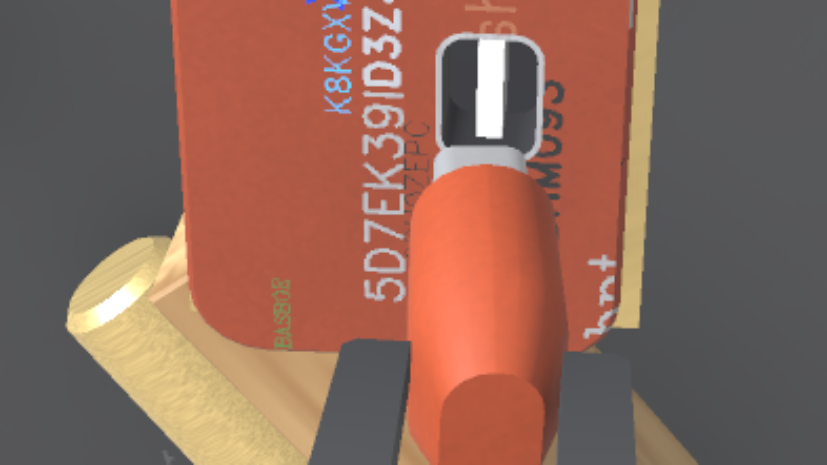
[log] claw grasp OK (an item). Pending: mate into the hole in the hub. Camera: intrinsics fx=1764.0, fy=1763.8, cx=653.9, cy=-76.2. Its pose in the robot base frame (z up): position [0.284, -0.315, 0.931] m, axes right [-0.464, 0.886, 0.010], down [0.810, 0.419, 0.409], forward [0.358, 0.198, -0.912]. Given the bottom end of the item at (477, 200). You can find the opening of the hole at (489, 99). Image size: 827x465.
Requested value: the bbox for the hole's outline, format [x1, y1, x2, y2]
[441, 37, 538, 158]
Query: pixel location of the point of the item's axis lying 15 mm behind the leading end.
(484, 326)
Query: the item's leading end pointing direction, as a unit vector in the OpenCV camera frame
[-0.12, -0.43, 0.89]
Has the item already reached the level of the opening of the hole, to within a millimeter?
no
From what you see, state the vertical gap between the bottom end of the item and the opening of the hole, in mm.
8.4
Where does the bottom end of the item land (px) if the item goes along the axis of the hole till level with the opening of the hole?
(486, 143)
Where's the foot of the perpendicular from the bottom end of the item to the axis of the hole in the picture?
(481, 154)
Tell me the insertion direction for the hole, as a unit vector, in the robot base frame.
[0.00, 0.00, -1.00]
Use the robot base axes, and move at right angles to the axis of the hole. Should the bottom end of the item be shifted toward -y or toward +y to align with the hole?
-y
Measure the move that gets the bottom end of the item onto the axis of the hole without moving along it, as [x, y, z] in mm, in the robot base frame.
[-3.8, -1.5, 0.0]
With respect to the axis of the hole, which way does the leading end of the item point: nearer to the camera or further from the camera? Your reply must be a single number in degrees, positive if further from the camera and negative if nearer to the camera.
-1
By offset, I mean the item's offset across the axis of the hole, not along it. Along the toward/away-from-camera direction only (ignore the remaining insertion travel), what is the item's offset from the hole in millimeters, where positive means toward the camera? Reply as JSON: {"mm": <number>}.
{"mm": -4.1}
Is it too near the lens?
No
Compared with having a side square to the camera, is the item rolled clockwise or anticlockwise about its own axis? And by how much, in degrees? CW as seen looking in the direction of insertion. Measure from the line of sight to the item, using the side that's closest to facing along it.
5 degrees clockwise
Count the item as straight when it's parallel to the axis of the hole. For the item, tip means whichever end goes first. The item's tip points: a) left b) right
a
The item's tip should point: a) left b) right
b
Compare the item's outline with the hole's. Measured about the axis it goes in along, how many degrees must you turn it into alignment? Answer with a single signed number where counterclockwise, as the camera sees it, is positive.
+2 degrees
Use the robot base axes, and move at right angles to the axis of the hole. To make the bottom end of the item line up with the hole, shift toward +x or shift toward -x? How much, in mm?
3.8 mm -x
